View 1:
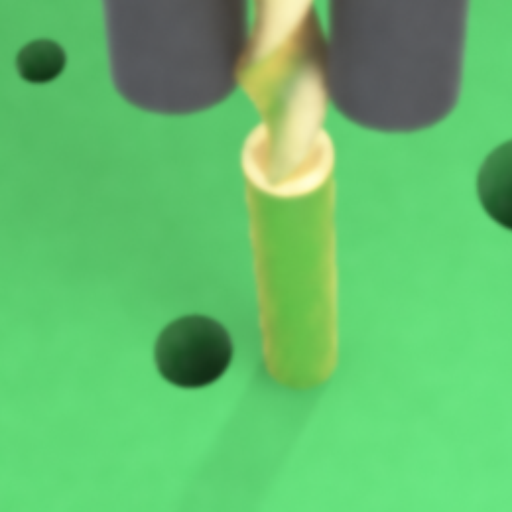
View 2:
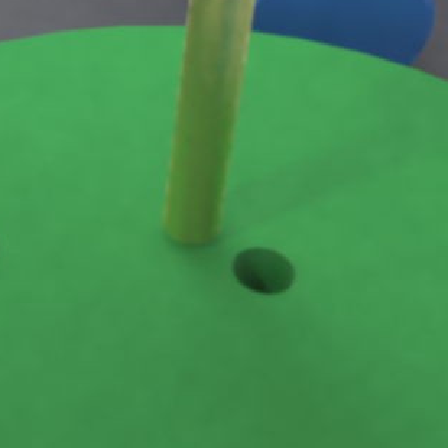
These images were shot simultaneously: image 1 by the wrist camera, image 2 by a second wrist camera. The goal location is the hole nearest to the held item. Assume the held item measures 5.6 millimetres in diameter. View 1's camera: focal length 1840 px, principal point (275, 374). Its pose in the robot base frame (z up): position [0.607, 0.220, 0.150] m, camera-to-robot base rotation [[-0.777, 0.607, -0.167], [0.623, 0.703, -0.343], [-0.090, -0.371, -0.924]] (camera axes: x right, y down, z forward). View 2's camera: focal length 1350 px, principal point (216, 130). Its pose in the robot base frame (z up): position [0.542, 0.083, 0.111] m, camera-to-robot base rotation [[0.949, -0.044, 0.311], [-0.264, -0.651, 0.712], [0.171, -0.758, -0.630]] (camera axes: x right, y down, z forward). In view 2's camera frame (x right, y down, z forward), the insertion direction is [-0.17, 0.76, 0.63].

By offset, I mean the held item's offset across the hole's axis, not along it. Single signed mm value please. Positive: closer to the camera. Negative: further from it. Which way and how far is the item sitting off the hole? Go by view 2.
-2.9
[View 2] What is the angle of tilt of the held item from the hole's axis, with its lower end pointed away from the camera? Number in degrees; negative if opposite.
1.3
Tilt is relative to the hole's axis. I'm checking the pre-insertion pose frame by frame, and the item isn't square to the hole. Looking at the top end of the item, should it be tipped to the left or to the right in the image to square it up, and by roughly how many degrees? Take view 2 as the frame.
To the right, about 3.3°
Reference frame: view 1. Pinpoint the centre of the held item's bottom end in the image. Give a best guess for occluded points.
(301, 358)
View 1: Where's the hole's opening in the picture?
(193, 351)
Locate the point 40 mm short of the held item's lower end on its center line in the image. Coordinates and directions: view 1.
(282, 71)
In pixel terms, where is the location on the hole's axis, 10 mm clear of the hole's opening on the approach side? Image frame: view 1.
(174, 298)
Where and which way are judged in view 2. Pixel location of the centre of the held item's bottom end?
(190, 228)
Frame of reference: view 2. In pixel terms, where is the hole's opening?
(263, 270)
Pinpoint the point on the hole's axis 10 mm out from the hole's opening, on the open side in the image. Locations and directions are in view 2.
(284, 195)
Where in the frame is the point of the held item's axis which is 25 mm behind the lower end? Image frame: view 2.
(218, 24)
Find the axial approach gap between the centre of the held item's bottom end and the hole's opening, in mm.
0.3 mm
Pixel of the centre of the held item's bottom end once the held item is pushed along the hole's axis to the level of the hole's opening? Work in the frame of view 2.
(189, 230)
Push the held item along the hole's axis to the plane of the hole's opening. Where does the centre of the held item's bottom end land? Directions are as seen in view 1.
(301, 360)
